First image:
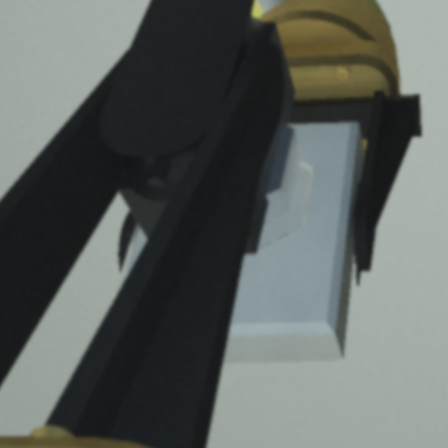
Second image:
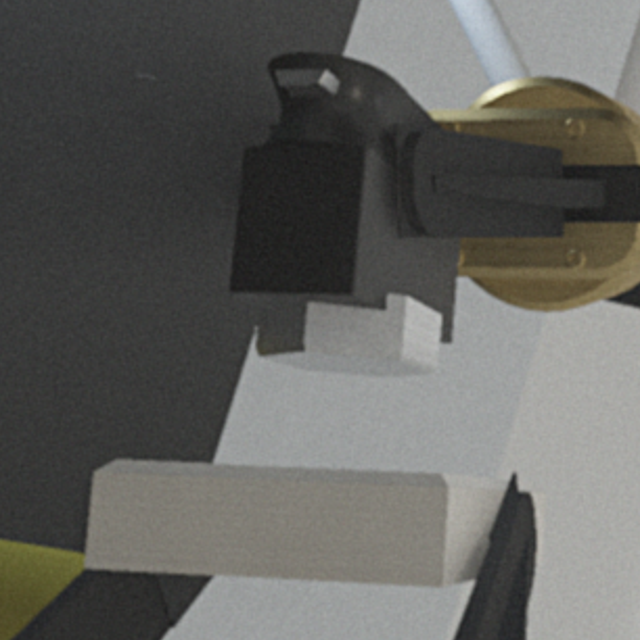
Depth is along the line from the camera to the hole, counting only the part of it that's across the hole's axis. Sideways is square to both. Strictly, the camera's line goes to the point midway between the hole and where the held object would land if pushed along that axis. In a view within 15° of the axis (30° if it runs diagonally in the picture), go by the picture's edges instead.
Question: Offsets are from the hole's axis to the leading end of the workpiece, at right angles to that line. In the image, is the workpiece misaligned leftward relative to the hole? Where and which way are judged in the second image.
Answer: No
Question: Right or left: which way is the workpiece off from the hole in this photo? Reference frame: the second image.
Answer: It's off to the right.
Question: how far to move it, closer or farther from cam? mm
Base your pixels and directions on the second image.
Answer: closer, 9 mm
